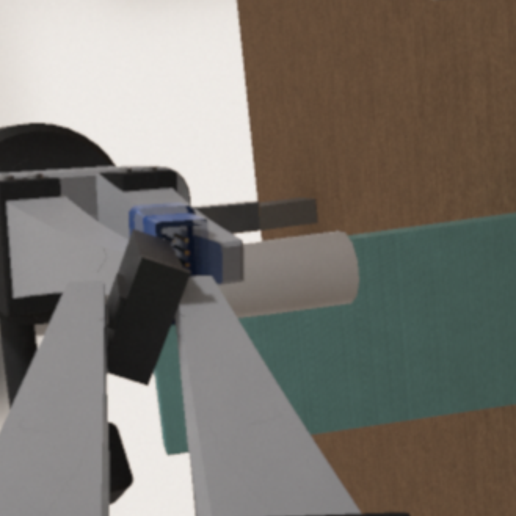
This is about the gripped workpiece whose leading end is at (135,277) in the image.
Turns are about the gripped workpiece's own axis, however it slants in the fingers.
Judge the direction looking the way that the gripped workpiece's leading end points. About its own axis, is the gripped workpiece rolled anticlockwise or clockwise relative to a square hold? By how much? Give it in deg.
Clockwise, 22°

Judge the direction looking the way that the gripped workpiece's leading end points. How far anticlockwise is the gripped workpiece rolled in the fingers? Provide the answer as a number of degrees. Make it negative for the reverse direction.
-22
